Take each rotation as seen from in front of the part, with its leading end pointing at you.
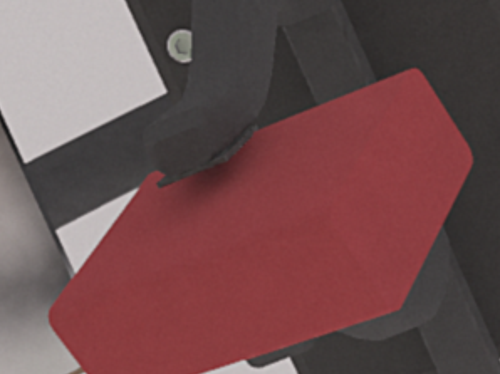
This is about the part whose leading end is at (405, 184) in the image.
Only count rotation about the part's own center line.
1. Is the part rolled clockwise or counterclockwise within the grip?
counterclockwise
